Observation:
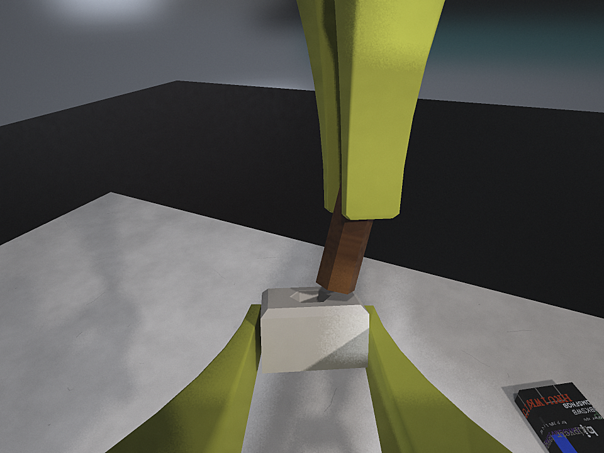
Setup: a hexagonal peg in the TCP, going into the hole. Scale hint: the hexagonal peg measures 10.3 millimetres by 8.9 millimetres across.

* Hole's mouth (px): (310, 295)
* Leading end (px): (335, 286)
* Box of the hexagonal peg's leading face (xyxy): [316, 279, 353, 293]
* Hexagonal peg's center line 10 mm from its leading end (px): (344, 249)
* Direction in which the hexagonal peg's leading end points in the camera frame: [-0.23, 0.96, 0.15]
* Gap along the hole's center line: 3.6 mm
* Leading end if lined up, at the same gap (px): (310, 282)
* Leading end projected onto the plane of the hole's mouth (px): (335, 299)

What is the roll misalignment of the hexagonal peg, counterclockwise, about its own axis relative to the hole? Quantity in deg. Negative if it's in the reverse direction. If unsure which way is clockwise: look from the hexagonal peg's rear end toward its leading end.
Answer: -2

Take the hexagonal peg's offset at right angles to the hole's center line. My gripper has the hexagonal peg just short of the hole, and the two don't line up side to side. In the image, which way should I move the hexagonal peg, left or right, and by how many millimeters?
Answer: Left, 6.4 mm
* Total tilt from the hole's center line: 14°
